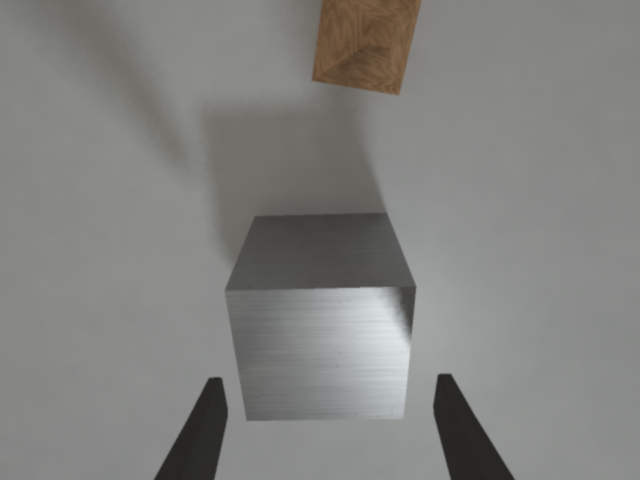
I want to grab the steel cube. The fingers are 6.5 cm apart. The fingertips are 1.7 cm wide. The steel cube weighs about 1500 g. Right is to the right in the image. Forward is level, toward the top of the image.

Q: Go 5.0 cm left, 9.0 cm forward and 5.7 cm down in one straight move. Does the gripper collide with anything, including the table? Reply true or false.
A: true
